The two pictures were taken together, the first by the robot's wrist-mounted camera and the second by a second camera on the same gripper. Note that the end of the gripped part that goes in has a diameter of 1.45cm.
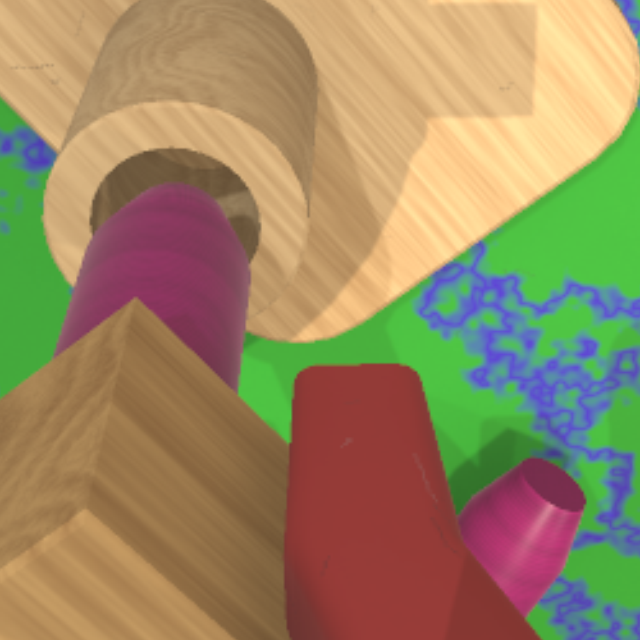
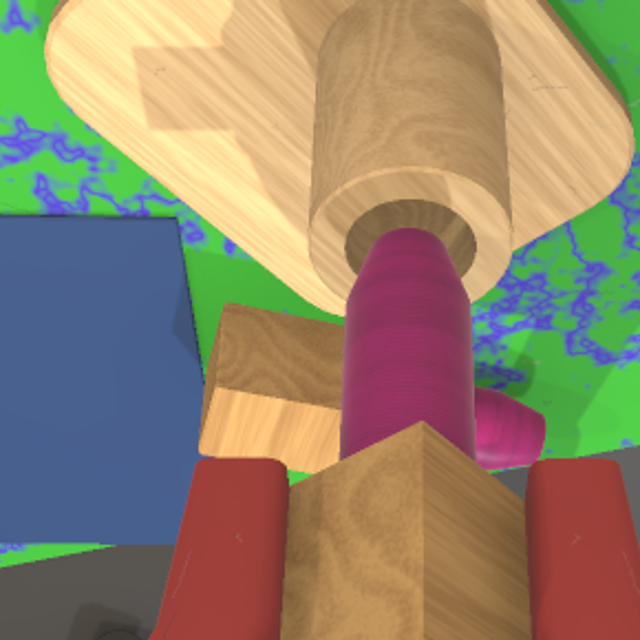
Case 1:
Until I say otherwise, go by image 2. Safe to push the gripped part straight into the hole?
Yes. It's lined up and straight, so guide it straight in.
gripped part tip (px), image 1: [176, 228]
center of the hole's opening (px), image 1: [175, 225]
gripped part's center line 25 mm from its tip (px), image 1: [145, 377]
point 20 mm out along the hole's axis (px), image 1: [149, 337]
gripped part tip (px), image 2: [408, 257]
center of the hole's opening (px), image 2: [410, 249]
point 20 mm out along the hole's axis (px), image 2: [411, 379]
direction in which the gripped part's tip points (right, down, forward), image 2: [0.00, -0.84, 0.55]
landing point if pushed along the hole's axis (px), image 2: [408, 250]
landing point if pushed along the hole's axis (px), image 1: [178, 223]
